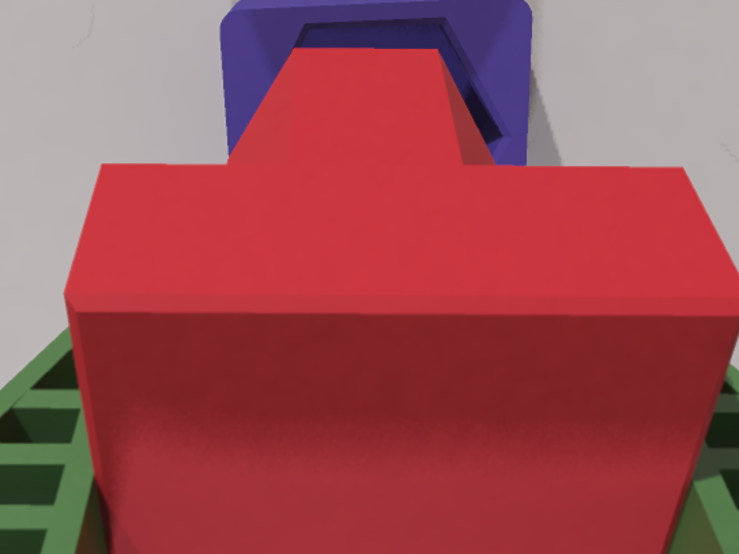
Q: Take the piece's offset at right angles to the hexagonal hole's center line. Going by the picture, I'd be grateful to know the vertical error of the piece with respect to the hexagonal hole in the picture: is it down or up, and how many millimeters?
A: Up, 1.0 mm

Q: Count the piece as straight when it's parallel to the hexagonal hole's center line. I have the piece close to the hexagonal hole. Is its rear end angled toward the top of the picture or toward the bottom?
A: Bottom

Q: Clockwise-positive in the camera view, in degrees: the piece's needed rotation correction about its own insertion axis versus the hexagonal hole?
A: -3°

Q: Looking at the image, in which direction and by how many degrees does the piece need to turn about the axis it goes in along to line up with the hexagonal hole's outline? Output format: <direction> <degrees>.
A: counterclockwise 3

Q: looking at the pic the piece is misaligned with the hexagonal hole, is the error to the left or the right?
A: to the left

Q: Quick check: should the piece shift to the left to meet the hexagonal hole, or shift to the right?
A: It should shift to the right.
